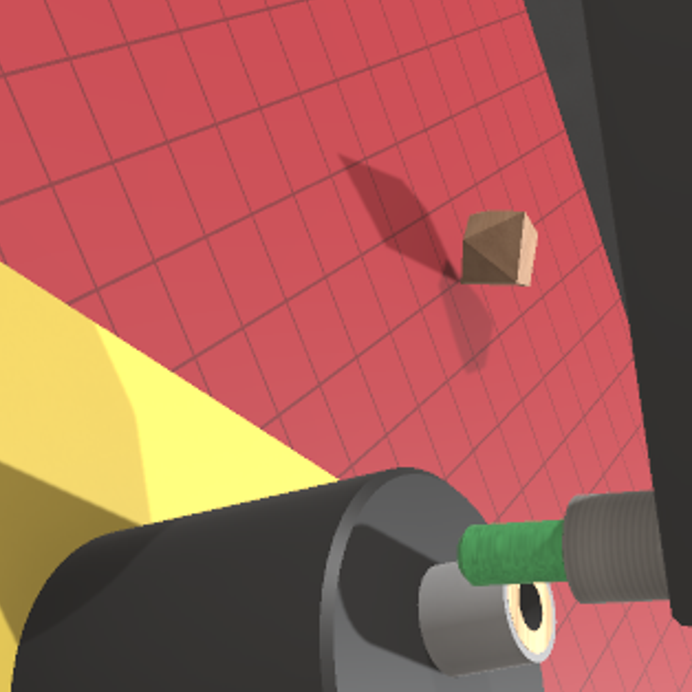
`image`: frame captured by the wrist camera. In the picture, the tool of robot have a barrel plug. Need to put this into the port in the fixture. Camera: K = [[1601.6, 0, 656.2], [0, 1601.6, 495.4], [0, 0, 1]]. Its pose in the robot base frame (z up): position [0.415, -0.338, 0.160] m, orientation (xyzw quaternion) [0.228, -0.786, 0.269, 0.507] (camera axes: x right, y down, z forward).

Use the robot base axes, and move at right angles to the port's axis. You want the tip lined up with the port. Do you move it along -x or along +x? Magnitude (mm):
-x, 27 mm
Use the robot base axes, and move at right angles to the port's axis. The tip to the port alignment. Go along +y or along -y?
-y
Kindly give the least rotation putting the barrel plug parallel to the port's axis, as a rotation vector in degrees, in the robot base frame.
[3, 8, 0]
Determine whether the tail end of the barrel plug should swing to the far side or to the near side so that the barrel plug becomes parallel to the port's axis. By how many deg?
near side, 4°
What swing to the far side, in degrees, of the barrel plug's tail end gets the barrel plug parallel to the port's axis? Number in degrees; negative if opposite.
-4
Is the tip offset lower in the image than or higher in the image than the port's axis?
higher
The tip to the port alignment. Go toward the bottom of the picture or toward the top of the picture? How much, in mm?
down, 6 mm
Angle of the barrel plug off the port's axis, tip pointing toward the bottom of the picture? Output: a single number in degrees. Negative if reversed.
-7
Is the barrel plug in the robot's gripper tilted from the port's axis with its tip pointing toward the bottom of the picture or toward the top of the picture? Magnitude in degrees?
up, 7°
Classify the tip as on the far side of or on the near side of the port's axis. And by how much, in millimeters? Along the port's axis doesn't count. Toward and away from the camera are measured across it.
near side, 31 mm
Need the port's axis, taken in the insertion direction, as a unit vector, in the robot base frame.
[0.00, 0.00, -1.00]
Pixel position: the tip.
(465, 556)
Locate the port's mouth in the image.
(530, 605)
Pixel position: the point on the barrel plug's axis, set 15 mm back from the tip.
(624, 547)
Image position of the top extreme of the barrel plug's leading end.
(464, 534)
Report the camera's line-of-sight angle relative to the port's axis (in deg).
65°
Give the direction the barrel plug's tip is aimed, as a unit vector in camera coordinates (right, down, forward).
[-0.96, 0.06, 0.28]
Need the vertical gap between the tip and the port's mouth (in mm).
9 mm
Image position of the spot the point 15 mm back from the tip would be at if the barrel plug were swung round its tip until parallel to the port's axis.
(618, 525)
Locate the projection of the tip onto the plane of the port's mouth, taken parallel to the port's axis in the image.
(380, 573)
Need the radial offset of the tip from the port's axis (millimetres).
31 mm
